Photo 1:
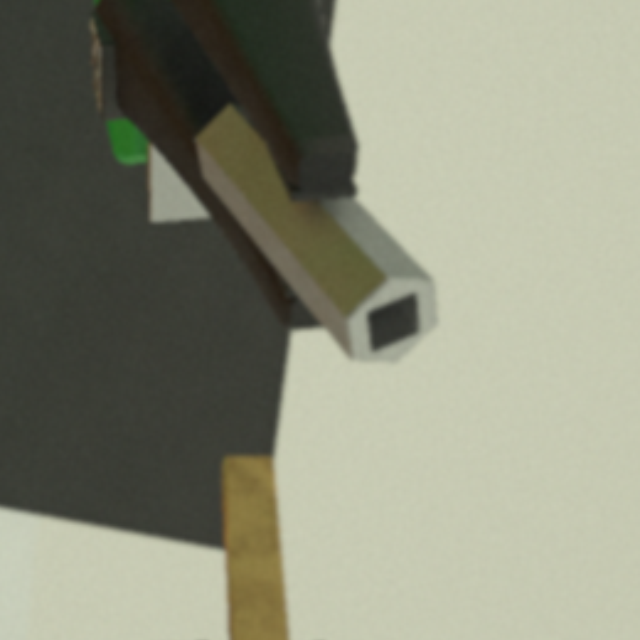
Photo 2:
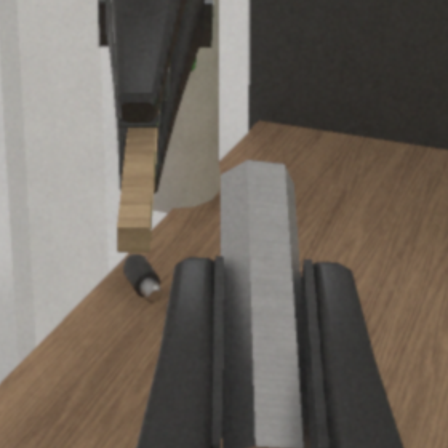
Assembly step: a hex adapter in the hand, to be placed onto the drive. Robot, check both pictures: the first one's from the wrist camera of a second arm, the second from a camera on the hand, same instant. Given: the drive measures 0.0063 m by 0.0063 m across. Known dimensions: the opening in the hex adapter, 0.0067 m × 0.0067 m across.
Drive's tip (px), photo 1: (248, 475)
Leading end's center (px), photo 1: (393, 322)
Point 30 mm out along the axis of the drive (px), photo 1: (238, 327)
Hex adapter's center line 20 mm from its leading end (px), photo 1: (317, 235)
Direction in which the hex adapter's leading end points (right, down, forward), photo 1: [0.35, 0.51, -0.78]
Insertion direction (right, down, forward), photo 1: [-0.02, 0.56, -0.83]
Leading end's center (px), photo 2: (257, 178)
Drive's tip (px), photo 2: (133, 240)
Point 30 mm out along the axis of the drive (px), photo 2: (121, 371)
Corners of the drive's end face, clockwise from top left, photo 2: (116, 226), (150, 227), (150, 253), (117, 252)
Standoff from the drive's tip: 2.4 mm
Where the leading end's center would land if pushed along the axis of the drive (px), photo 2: (256, 170)
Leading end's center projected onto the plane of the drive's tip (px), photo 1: (396, 335)

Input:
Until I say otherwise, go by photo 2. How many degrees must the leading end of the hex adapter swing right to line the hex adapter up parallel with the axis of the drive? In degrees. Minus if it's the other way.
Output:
-1.0

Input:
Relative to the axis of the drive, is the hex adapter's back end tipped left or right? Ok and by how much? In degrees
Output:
1.0° left

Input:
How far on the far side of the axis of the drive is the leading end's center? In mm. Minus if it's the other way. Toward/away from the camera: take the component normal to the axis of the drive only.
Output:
-16.2

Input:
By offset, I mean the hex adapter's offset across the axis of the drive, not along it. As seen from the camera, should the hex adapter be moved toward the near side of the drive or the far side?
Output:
far

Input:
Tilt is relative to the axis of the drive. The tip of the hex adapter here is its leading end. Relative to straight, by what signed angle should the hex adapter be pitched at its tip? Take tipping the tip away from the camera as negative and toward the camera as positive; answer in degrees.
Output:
-21.7°

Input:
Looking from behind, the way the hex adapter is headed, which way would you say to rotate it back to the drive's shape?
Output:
Counterclockwise.

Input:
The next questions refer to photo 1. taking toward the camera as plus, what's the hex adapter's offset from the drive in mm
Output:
+19.8 mm

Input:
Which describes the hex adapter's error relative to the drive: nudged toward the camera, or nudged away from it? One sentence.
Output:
It's nudged toward the camera.
